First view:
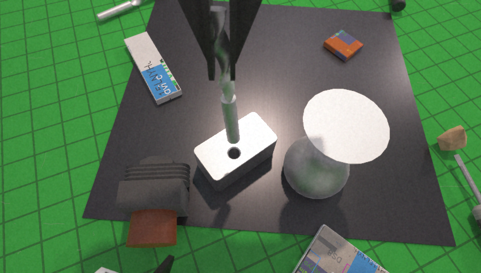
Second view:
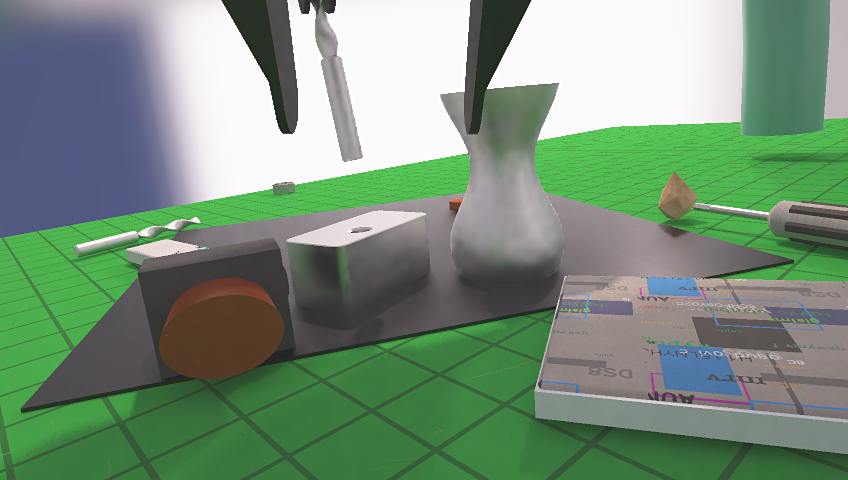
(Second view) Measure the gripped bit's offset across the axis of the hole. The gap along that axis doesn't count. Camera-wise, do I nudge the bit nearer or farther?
farther
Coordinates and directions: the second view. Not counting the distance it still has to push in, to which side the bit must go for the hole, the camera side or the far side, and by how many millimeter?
To the far side, 3.6 mm.
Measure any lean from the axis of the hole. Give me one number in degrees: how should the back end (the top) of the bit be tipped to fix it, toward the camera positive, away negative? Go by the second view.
+6.2°
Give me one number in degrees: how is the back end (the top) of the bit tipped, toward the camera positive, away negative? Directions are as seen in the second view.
-6.2°
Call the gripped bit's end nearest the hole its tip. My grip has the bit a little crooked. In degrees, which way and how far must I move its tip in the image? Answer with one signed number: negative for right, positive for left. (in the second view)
5.7°
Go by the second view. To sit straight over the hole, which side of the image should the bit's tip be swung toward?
Left
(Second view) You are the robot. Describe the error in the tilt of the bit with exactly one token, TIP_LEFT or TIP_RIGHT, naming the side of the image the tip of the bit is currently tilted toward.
TIP_RIGHT
